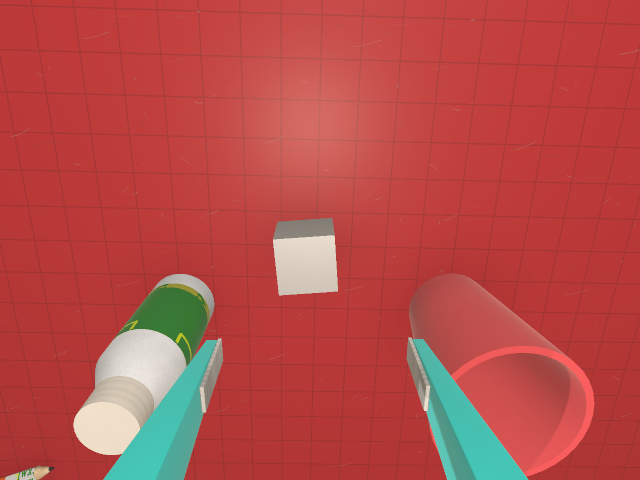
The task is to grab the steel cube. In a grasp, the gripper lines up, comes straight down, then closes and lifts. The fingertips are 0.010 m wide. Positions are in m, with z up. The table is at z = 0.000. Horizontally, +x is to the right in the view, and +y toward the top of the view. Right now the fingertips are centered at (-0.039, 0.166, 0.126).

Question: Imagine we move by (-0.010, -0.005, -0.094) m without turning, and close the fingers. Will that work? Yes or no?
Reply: Yes

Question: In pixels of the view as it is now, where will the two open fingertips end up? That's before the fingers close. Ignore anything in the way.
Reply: (237, 267) and (358, 266)

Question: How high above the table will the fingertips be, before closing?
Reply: 0.032 m
